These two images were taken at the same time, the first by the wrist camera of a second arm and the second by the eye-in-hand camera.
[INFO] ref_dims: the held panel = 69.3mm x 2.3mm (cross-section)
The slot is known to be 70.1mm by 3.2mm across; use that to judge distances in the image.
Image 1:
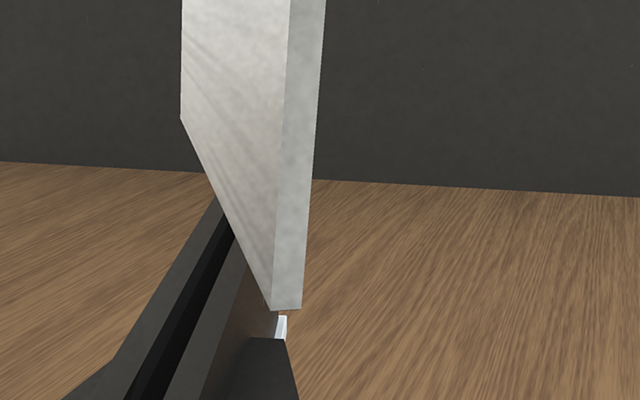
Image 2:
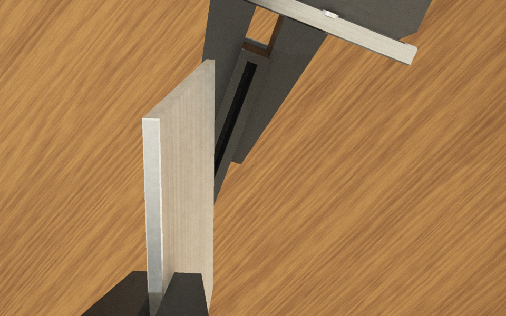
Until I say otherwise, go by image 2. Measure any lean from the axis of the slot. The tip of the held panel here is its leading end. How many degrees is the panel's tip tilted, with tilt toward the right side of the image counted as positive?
2°

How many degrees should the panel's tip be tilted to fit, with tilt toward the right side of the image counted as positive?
-2°

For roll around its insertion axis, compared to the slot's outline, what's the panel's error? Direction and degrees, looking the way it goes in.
Counterclockwise 19°

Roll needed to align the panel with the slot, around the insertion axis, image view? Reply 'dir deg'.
cw 19

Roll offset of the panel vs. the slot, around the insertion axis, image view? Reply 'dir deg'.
ccw 19
